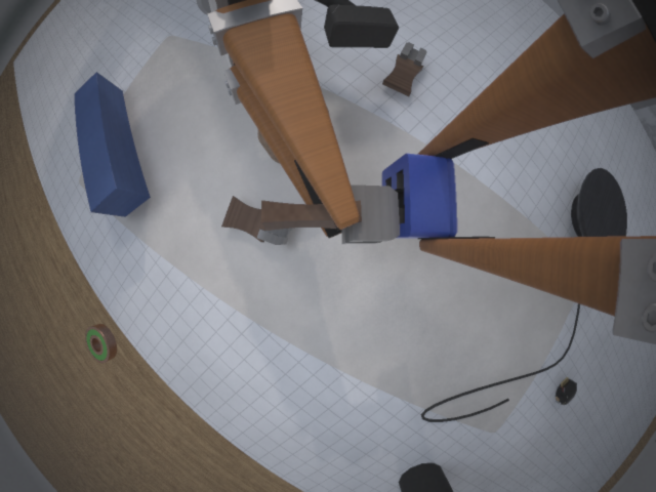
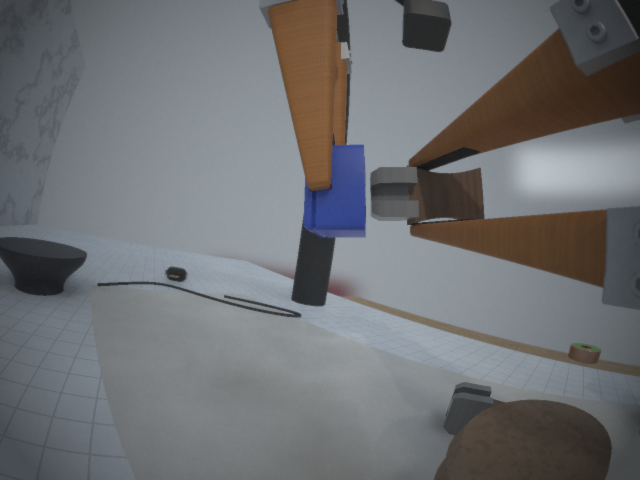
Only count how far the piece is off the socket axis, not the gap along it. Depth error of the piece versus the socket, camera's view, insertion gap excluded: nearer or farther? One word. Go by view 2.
farther
